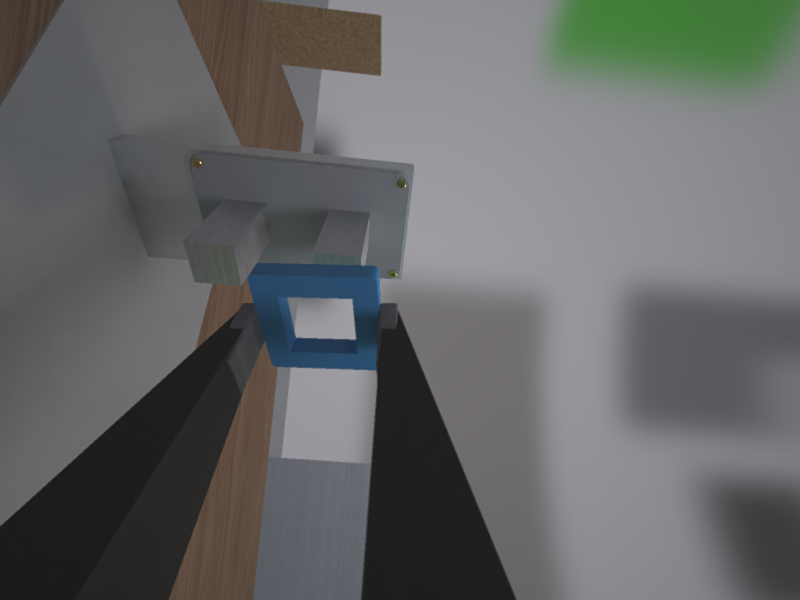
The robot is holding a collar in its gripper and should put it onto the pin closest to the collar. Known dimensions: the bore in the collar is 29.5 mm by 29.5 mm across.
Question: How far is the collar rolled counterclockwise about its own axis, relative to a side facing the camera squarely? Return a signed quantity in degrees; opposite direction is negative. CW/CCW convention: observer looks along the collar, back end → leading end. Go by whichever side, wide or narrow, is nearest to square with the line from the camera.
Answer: 21.2
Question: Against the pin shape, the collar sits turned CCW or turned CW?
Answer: CCW
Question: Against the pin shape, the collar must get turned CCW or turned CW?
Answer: CW
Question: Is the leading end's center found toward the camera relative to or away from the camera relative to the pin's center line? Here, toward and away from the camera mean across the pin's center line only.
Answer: Toward
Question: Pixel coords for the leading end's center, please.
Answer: (324, 313)
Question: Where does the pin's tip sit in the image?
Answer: (336, 275)
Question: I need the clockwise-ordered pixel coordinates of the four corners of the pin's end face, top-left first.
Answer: (312, 252), (361, 257), (359, 296), (314, 292)
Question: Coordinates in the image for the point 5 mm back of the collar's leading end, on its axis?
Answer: (321, 320)
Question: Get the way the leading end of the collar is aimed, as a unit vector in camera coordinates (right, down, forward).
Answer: [0.05, -0.59, 0.81]
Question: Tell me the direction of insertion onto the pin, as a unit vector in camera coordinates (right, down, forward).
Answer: [0.02, -0.60, 0.80]
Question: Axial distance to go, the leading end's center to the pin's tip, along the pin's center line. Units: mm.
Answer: 36.1 mm
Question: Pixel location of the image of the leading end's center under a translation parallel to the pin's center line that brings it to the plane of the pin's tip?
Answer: (336, 269)
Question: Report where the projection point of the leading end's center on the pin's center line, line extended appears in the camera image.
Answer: (324, 320)
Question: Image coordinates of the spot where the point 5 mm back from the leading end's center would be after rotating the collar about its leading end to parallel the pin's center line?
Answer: (321, 320)
